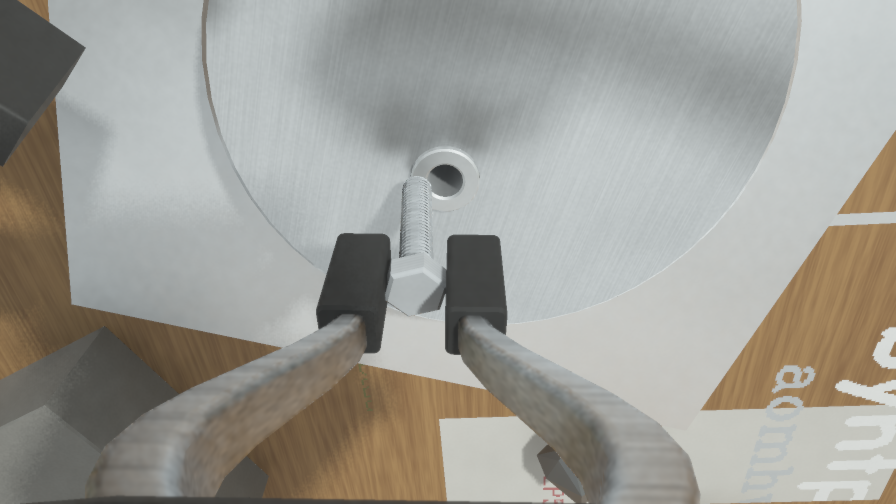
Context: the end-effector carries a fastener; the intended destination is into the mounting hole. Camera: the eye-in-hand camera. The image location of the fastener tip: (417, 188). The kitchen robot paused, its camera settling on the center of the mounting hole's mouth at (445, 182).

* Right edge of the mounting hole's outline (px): (462, 183)
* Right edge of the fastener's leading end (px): (431, 188)
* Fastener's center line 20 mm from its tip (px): (416, 247)
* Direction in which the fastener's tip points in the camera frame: [-0.03, -0.60, 0.80]
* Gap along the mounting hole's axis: 3.7 mm
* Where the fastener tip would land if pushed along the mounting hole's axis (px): (418, 180)
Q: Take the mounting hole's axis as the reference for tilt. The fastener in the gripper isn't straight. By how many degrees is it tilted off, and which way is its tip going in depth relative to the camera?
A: 4.2°, tip toward the camera
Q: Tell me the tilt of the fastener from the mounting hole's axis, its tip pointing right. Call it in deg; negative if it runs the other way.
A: -3.2
